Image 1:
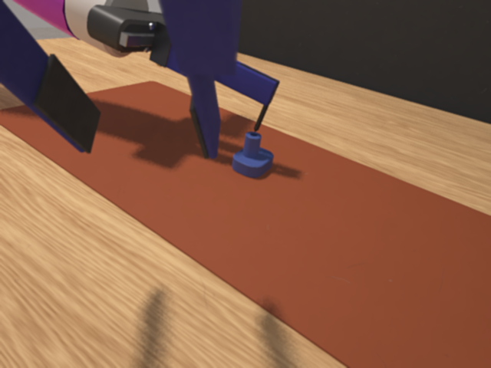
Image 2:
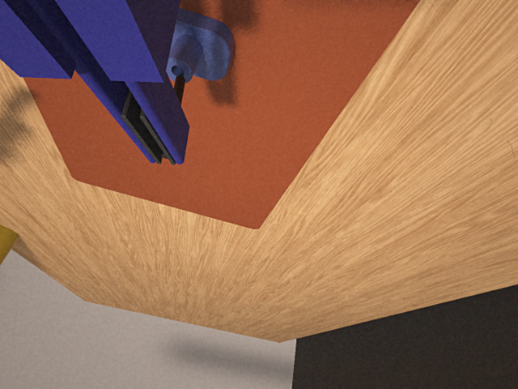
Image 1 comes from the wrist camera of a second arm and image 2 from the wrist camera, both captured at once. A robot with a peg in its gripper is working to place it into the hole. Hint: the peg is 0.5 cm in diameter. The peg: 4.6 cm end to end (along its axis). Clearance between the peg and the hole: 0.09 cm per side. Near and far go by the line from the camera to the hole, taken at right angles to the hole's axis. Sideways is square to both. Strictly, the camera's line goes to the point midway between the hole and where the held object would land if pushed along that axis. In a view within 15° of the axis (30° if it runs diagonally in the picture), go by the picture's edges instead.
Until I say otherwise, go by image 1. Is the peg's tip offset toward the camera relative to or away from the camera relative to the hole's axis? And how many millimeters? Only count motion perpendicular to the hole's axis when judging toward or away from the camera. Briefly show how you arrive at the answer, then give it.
Image 1: tip at (255, 131), hole at (253, 134)
Image 2: tip at (181, 74), hole at (177, 71)
Let g be the gap along the axis, d the offset away from image 1's camera, and s the offset to the right in image 1
s ≈ 0.6 mm
In image 1 it looks 3.1 mm out along the axis: 0.91 g + 0.41 d = 3.1
In image 2 it looks 0.4 mm out along the axis: 0.68 g - 0.54 d + 0.49 s = 0.4
Solving: g = 2.2 mm, d = 2.6 mm
=> away, 2.6 mm

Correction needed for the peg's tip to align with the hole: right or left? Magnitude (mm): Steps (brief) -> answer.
Tip at (255, 131), hole at (253, 134)
Gap along the axis ≈ 2.2 mm
Pushed straight in, it lands at (254, 133)
Its miss has a component of 0.7 px right
Scale that way ≈ 1.08 px/mm
Offset = 0.7 / 1.08 = 0.6 mm
=> left, 0.6 mm

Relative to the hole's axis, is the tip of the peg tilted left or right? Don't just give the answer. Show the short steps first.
Tip at (255, 131)
20 mm back along its center line: (263, 112)
If it were straight, that would be at (258, 111)
The difference has a component of 5.1 px right
At about 1.12 px/mm, that's 5.1 / 1.12 = 4.6 mm
Its back end leans asin(4.6 / 20) = 13° that way, so its tip points left
=> left

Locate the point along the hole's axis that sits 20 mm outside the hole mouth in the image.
(257, 114)

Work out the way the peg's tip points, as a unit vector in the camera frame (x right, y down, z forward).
[-0.36, 0.79, 0.50]

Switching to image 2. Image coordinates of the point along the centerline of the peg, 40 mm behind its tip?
(168, 144)

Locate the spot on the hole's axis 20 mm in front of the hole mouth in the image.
(164, 97)

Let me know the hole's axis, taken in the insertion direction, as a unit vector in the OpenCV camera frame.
[0.16, -0.83, 0.53]

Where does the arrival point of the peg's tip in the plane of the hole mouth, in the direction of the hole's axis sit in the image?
(182, 72)

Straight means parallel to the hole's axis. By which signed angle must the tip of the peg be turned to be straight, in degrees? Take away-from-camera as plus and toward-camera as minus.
+7°
